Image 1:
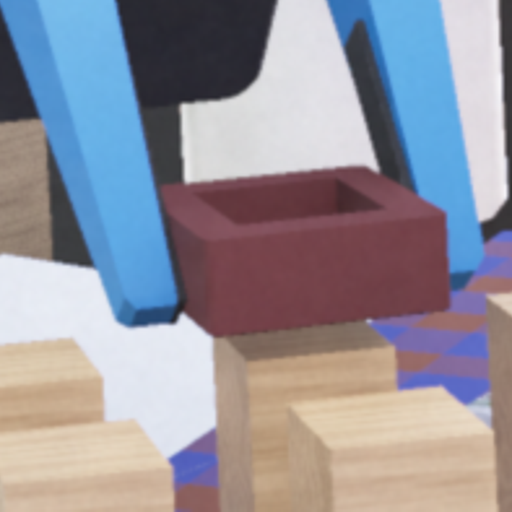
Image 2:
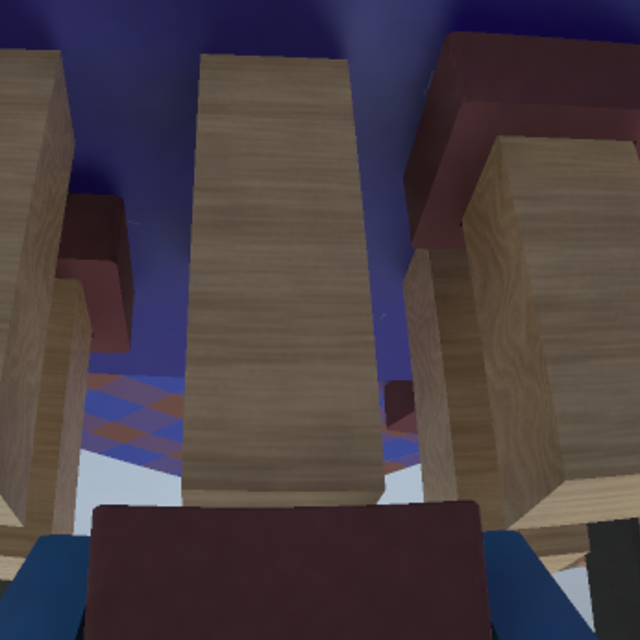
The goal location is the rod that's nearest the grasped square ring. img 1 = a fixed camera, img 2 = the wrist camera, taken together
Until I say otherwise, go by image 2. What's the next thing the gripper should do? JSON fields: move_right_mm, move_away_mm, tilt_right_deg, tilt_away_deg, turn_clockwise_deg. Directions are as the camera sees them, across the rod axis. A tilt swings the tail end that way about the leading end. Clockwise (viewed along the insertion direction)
{"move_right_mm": -0.5, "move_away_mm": 3.7, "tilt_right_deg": 0, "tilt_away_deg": 0, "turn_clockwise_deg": 3}
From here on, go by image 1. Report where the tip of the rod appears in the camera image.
(300, 334)
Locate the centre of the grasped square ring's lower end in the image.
(292, 294)
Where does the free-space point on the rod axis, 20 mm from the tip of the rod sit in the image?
(293, 177)
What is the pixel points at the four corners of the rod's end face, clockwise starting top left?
(210, 323), (351, 308), (395, 346), (247, 361)
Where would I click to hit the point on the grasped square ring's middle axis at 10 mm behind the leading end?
(288, 216)
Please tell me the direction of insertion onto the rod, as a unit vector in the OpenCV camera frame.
[0.06, 0.99, 0.10]
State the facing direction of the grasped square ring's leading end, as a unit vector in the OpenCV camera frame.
[0.06, 0.99, 0.10]
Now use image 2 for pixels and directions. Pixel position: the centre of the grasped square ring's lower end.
(281, 548)
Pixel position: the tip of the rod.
(276, 517)
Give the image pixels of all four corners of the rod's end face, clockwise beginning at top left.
(181, 489), (385, 490), (353, 537), (184, 536)
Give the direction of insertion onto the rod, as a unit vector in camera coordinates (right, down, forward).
[0.00, -0.78, 0.63]
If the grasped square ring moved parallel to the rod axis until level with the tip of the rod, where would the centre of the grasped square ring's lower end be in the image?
(281, 507)
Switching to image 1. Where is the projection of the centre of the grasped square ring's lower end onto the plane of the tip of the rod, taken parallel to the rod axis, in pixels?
(294, 326)
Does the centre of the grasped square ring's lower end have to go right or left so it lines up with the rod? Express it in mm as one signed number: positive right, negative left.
0.8
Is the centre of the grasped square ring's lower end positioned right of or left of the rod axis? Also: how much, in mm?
left, 0.8 mm
